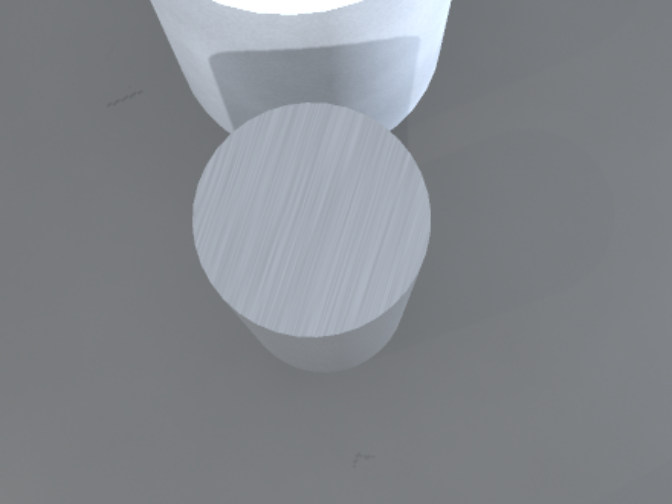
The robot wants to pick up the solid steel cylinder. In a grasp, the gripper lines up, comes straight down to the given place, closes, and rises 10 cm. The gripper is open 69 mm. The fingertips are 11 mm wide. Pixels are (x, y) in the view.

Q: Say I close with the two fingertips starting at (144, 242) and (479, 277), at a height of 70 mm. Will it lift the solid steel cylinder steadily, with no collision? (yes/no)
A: yes
